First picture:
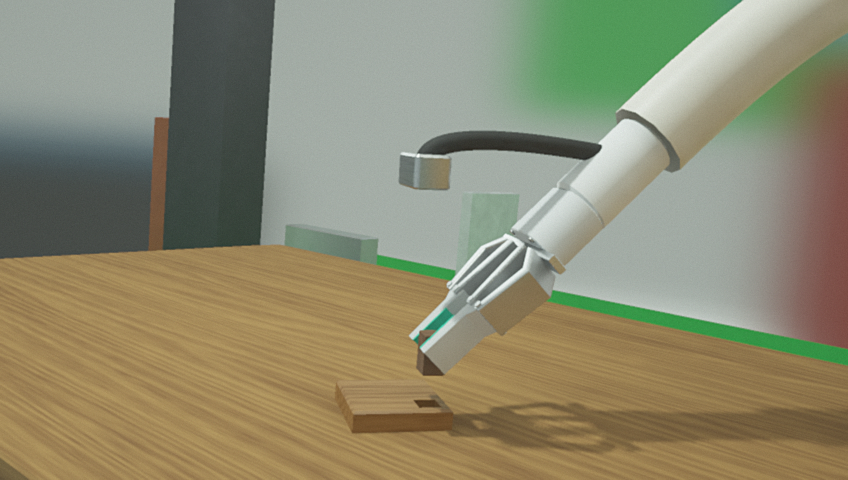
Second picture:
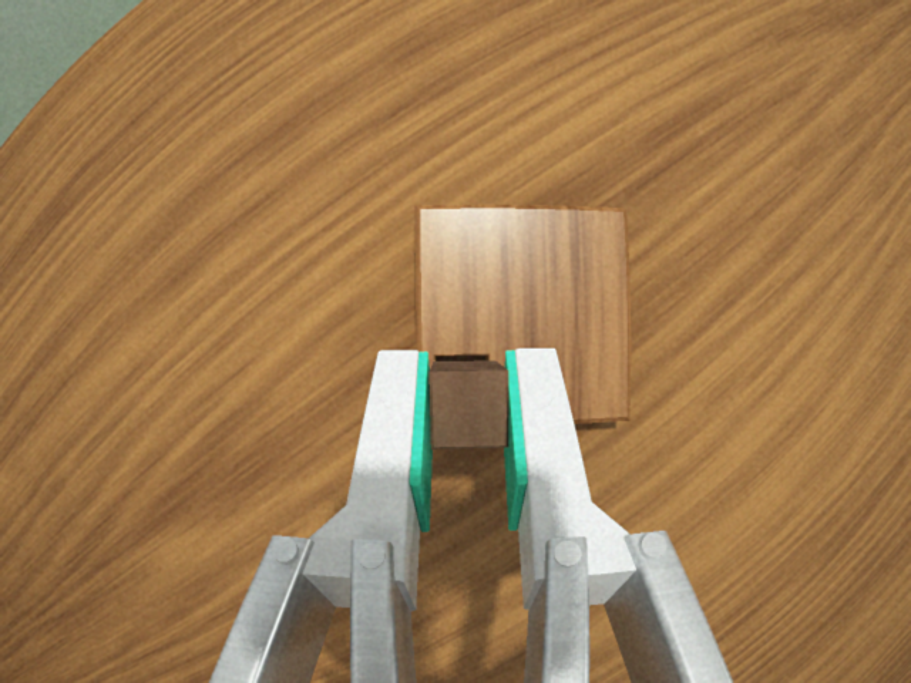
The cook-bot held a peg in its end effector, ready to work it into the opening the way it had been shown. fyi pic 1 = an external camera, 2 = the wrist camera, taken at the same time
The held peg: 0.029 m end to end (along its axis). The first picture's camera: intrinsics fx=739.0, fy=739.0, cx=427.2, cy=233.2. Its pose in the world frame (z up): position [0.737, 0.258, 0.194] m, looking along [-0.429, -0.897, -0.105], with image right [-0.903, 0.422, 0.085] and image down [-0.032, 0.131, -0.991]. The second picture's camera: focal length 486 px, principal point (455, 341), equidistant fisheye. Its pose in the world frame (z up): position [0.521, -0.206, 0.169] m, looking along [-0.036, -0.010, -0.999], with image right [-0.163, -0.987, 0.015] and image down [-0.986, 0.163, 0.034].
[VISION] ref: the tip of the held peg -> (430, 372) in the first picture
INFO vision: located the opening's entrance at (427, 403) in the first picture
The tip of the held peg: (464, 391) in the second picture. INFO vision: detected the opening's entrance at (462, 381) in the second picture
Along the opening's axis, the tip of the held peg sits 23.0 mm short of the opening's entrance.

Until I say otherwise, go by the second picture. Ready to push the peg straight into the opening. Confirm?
Yes. It's lined up and straight, so guide it straight in.
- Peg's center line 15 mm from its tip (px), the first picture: (431, 352)
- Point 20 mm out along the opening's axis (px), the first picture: (429, 376)
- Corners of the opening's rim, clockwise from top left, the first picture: (413, 399), (435, 399), (442, 407), (419, 407)
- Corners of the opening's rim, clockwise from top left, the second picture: (435, 355), (488, 354), (489, 407), (436, 408)
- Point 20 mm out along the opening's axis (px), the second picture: (464, 390)
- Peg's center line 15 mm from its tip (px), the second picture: (467, 400)
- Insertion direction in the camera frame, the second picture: [-0.02, -0.03, 1.00]
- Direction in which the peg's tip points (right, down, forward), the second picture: [-0.02, -0.03, 1.00]
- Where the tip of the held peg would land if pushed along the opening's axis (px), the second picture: (462, 381)
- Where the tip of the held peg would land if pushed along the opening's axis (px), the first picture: (427, 403)
